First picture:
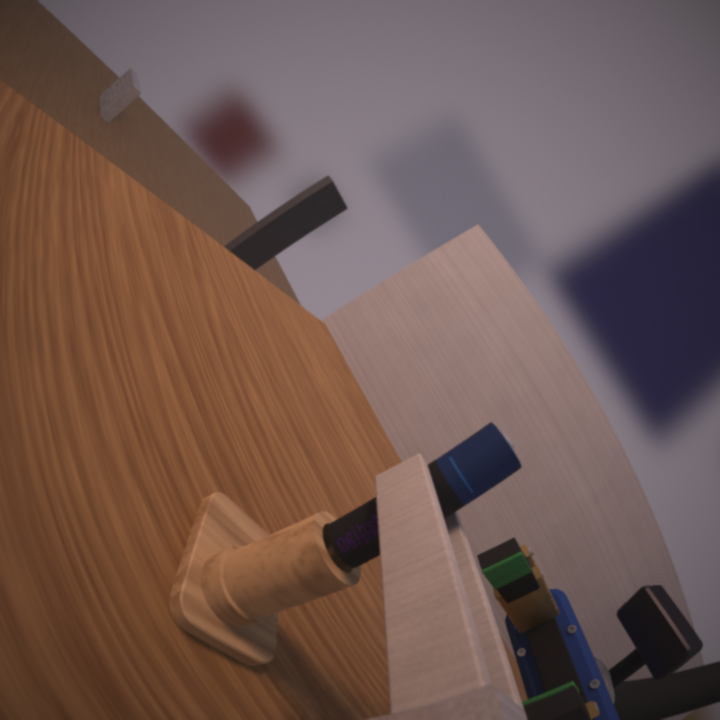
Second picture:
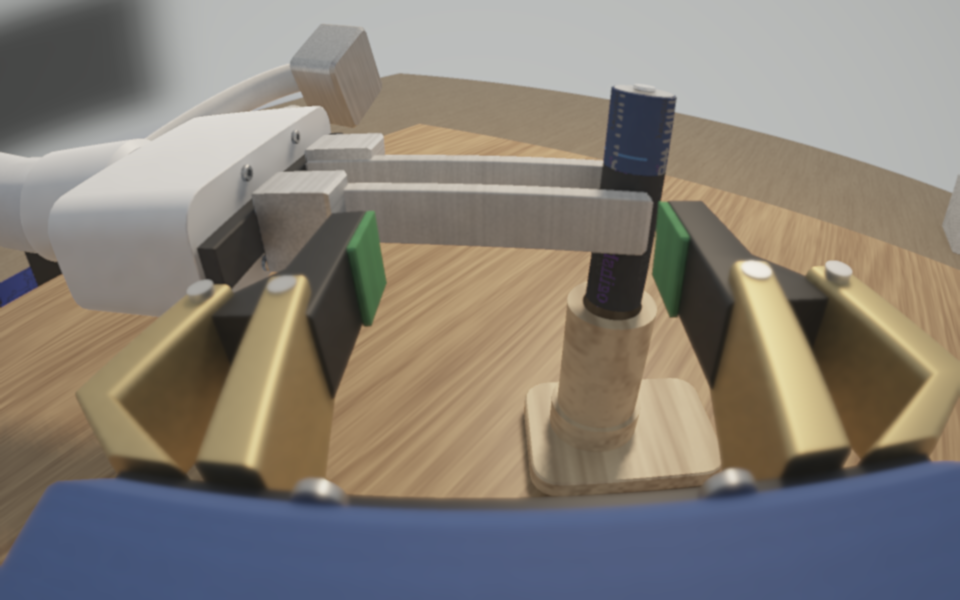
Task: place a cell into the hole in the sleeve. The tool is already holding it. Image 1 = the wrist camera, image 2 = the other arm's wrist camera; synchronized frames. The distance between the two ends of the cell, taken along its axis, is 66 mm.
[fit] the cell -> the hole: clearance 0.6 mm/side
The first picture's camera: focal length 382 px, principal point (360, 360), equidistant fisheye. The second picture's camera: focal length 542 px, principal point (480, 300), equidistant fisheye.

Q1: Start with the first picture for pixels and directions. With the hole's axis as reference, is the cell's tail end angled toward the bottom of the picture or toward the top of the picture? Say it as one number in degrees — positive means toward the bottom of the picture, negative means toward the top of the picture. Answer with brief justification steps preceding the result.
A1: Tip at (343, 545)
50 mm back along its center line: (468, 470)
If it were straight, that would be at (473, 478)
The difference has a component of 9.4 px toward the top of the picture
At about 3.03 px/mm, that's 9.4 / 3.03 = 3.1 mm
Its tail end leans asin(3.1 / 50) = 4° that way, so its tip points toward the bottom of the picture
So: -4
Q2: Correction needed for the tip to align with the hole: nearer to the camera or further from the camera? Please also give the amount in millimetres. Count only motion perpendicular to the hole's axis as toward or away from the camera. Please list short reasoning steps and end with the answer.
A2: The first picture: tip at (343, 545), hole at (338, 547)
The second picture: tip at (613, 297), hole at (612, 302)
Let g be the gap along the axis, d the offset away from the first picture's camera, and s the offset downward in the first picture
s ≈ -0.1 mm
In the first picture it looks 1.8 mm out along the axis: 0.92 g + 0.4 d = 1.8
In the second picture it looks 0.1 mm across the axis (right is positive): 0.88 d - 0.47 s = 0.1
Solving: g = 1.9 mm, d = 0.1 mm
So: 0.1 mm nearer
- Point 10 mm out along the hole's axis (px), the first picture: (363, 536)
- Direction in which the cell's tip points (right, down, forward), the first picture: [-0.82, 0.57, 0.10]
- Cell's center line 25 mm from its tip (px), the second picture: (625, 224)
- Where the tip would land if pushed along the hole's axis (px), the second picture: (612, 302)
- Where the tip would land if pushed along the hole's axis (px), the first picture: (338, 547)
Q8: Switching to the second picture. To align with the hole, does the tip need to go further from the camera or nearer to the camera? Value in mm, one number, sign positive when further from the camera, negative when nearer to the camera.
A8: -0.1
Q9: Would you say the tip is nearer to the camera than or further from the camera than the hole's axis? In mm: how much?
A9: 0.1 mm further
